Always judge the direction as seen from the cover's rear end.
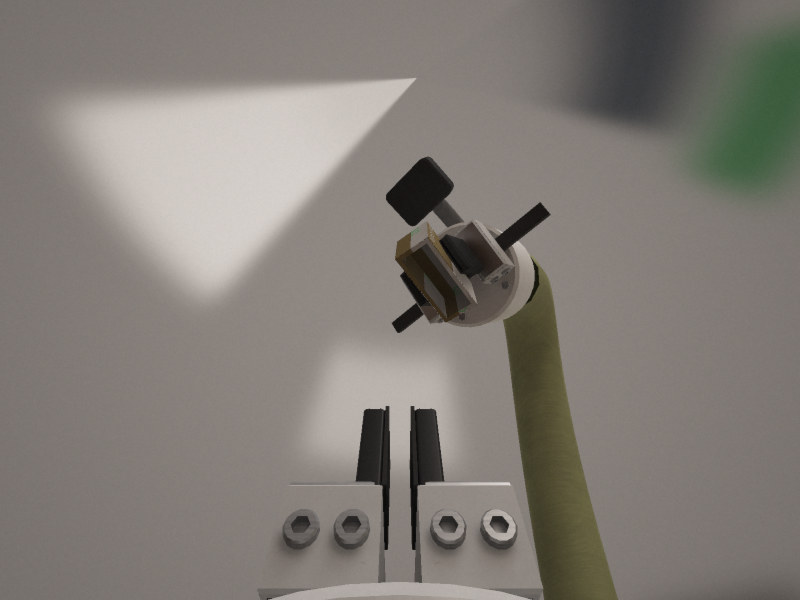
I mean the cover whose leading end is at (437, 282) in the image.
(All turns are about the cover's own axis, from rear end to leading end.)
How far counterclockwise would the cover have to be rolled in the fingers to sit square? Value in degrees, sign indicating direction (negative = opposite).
-9
